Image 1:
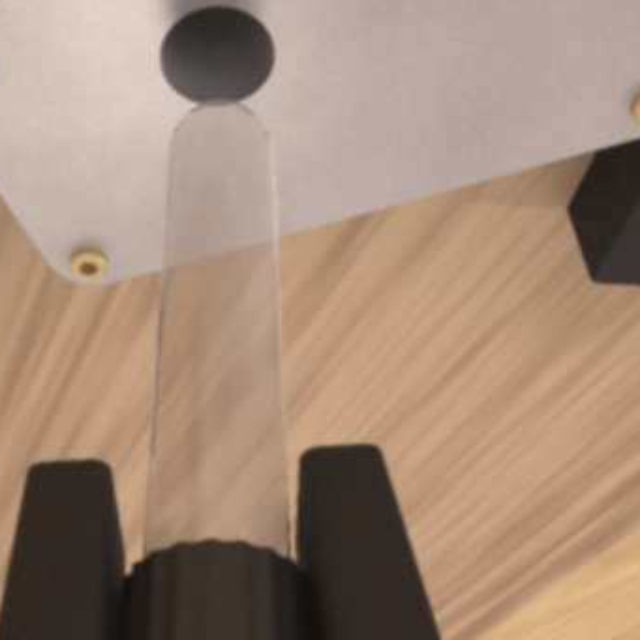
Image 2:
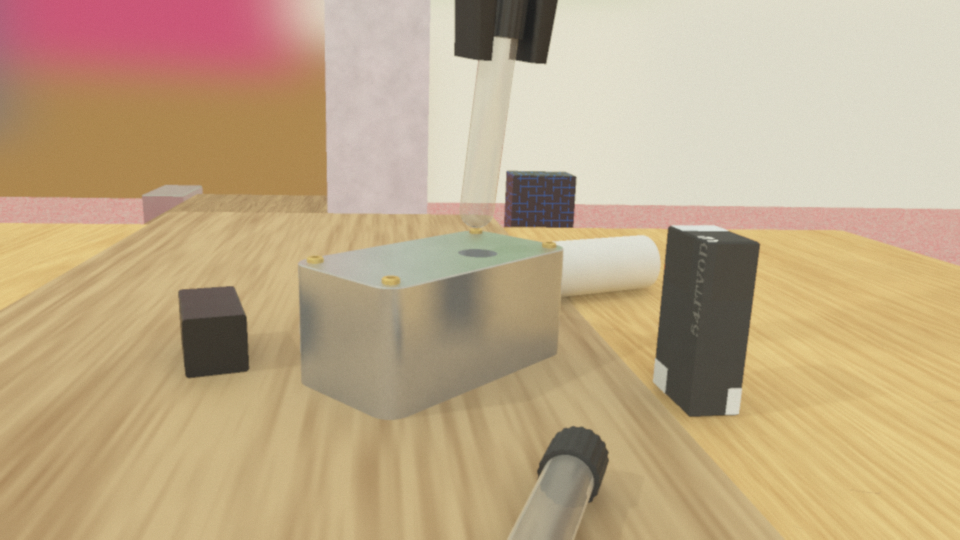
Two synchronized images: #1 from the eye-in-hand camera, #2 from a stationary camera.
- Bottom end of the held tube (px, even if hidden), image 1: (221,125)
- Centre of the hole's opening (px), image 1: (217,58)
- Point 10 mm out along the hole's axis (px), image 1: (222,117)
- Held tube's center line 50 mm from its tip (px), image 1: (217,497)
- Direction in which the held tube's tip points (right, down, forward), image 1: [-0.01, -0.77, 0.63]
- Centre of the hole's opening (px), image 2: (477,253)
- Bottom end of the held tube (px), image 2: (474,226)
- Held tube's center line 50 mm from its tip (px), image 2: (495,66)
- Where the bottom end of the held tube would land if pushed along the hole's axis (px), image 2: (473,251)
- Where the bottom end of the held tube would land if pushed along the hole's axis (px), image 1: (217,77)
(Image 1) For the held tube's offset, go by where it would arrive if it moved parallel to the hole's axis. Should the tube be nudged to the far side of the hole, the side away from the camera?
No
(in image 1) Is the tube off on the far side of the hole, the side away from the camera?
Yes
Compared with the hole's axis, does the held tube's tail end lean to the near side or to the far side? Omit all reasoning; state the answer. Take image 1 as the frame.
Near side
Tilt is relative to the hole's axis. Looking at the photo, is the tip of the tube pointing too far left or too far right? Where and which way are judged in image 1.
It's pointing too far right.
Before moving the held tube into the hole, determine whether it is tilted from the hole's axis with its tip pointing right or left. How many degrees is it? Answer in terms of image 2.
Left, 6°
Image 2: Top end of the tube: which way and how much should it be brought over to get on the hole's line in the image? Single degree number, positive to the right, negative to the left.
-6°
